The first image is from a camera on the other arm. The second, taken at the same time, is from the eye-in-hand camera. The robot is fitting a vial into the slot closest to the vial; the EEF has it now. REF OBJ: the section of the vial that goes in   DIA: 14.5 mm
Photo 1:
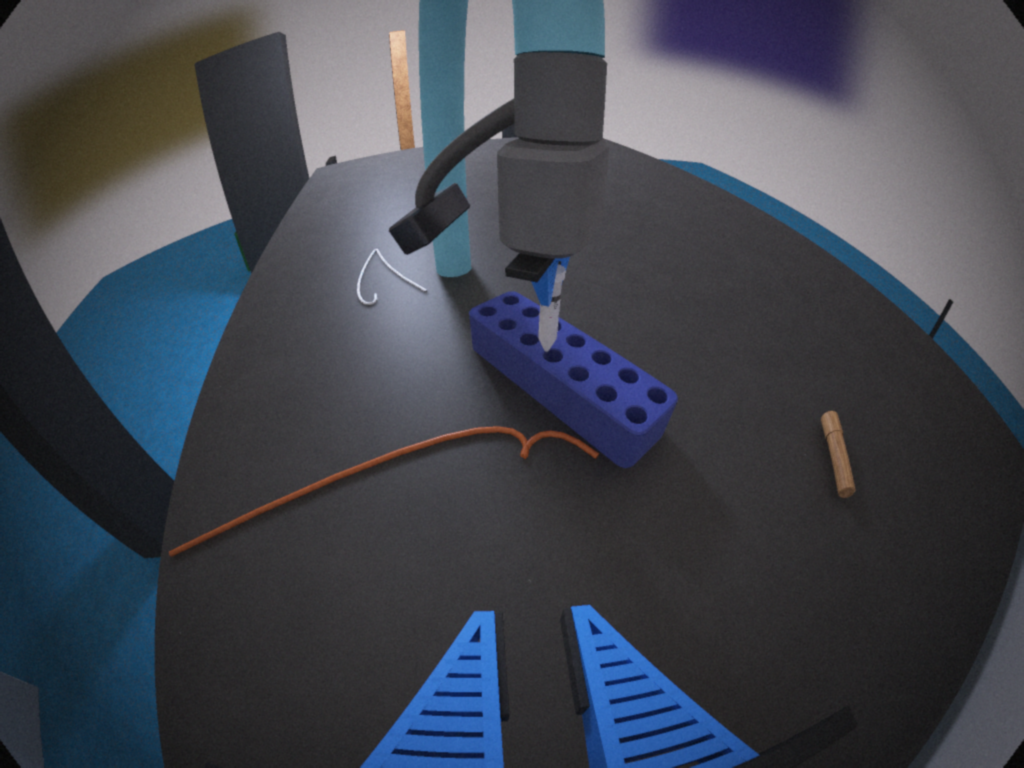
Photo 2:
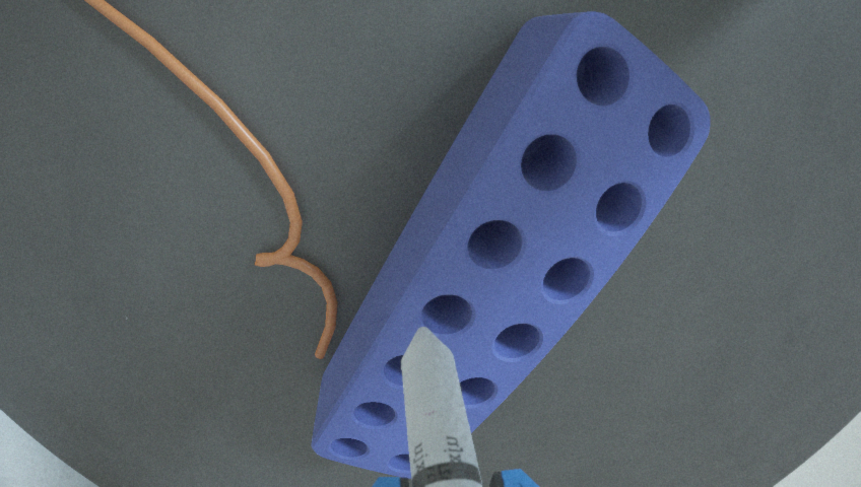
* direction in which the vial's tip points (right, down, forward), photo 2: [-0.11, -0.47, 0.88]
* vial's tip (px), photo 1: [546, 350]
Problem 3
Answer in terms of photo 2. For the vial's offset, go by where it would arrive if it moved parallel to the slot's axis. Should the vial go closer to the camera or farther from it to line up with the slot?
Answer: Farther
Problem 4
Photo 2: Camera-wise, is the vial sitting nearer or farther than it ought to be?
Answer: nearer
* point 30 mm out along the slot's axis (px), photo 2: [458, 385]
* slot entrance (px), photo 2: [447, 317]
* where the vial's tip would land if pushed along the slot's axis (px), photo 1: [545, 360]
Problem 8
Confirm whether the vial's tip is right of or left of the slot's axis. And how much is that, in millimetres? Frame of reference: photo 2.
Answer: left, 8.0 mm
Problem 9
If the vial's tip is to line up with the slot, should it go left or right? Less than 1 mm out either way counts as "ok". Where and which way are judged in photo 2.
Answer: right
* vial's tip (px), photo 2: [423, 331]
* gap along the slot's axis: 11.0 mm
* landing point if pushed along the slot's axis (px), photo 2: [421, 309]
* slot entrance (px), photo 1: [553, 355]
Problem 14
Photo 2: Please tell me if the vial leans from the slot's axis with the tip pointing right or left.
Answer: left
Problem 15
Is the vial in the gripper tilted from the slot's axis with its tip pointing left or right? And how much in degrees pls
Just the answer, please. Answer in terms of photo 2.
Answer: left, 2 deg
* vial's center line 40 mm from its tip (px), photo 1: [549, 307]
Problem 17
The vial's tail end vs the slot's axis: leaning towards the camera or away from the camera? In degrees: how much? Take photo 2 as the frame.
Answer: away, 1 deg
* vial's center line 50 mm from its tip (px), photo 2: [446, 480]
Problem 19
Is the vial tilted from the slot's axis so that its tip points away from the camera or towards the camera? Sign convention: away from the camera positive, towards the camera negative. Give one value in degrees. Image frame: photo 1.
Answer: -2
